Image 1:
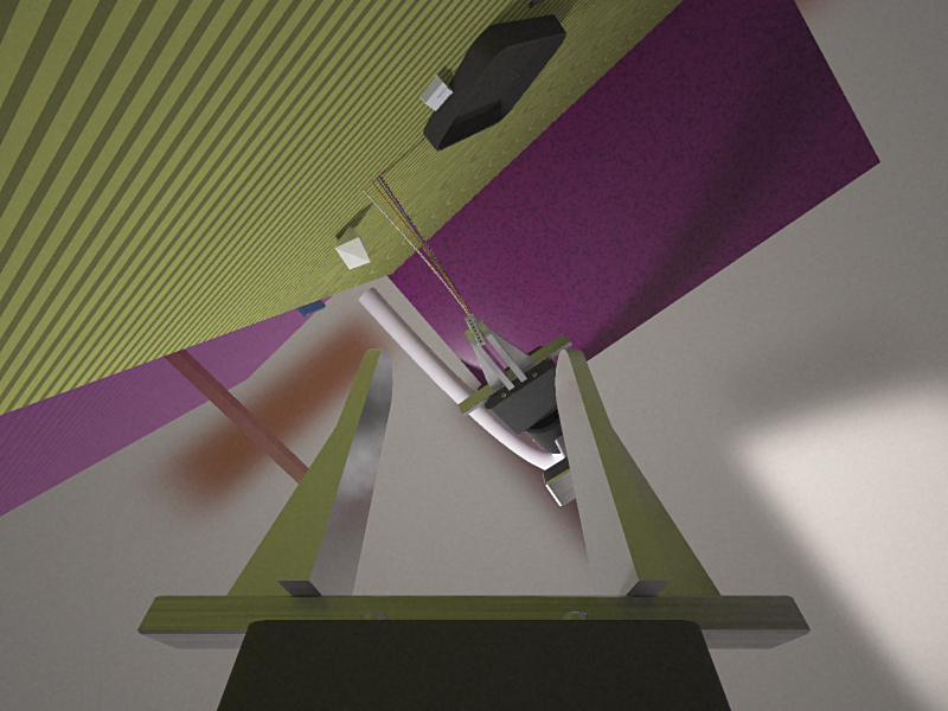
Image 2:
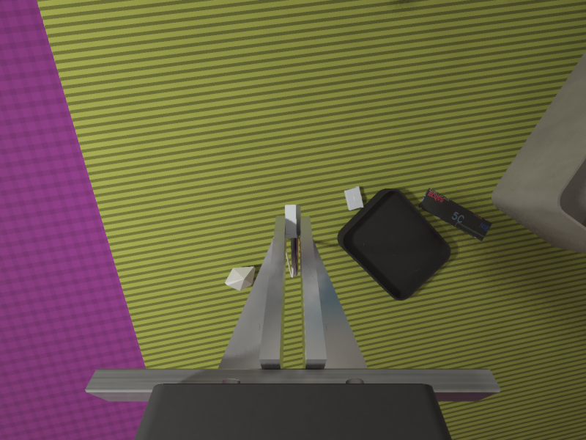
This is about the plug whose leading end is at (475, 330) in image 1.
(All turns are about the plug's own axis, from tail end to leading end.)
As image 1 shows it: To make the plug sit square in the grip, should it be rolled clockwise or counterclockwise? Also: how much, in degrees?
8 degrees counterclockwise
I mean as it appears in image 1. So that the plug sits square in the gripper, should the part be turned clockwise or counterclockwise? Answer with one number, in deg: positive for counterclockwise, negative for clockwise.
8
